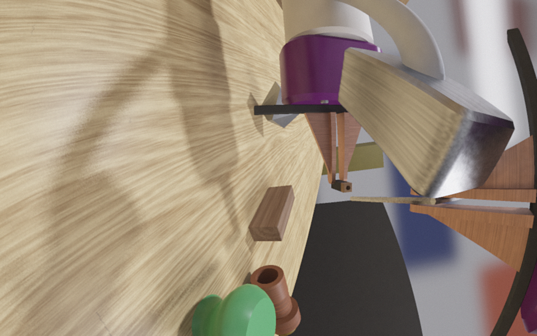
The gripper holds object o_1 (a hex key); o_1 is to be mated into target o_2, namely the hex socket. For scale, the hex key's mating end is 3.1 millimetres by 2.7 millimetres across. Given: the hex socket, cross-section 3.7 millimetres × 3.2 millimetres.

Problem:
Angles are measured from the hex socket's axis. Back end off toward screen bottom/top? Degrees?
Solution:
Toward screen top, 9°
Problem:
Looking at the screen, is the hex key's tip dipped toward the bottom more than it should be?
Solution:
Yes
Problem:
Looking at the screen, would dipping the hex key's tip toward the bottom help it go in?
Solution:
No
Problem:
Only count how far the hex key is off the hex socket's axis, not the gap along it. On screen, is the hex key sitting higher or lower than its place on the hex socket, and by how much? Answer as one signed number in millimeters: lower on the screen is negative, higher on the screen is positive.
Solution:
-6 mm
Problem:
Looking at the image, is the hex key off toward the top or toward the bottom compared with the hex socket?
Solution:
It's off toward the bottom of the image.
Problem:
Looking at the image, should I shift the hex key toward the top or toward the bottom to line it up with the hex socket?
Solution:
Shift it toward the top of the image.
